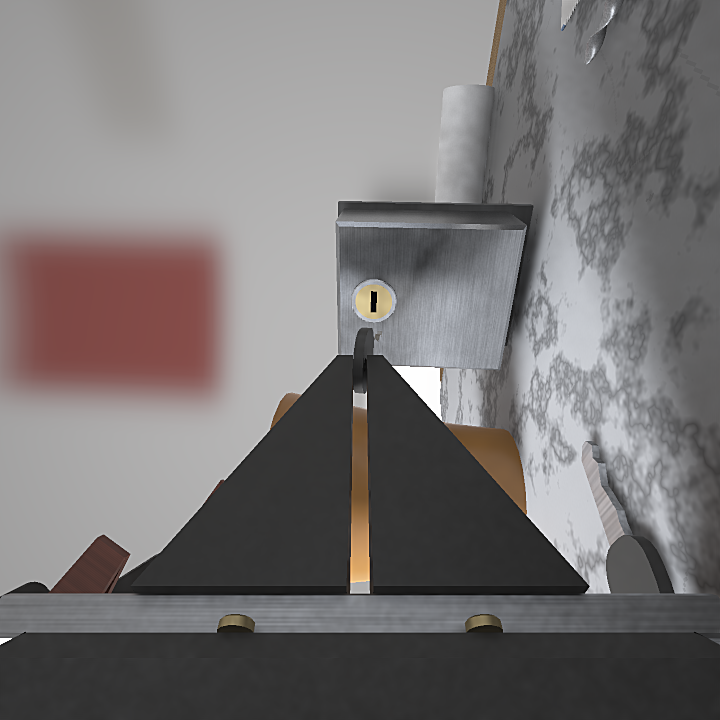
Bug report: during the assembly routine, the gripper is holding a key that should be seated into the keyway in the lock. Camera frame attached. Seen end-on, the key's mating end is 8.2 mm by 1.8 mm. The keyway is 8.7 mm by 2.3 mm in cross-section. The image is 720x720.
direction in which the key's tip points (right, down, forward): [0.19, -0.22, 0.96]
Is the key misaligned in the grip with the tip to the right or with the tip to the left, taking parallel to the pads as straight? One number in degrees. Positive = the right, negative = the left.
11
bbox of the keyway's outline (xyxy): [370, 291, 377, 312]
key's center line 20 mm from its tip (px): [372, 349]
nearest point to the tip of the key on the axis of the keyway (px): [372, 308]
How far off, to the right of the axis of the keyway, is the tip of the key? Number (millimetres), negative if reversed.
4
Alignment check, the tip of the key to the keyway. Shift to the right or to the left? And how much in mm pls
4 mm left
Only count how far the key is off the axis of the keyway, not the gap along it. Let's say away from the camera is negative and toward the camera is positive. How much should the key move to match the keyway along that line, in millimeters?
+12 mm
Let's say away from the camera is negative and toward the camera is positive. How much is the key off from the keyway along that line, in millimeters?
-12 mm
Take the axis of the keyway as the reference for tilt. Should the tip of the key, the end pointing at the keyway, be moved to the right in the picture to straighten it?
No
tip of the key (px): [380, 339]
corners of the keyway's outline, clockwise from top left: [370, 291], [377, 291], [376, 312], [370, 312]
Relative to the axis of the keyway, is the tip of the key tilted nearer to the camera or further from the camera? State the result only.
further
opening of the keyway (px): [373, 302]
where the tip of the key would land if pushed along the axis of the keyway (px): [381, 331]
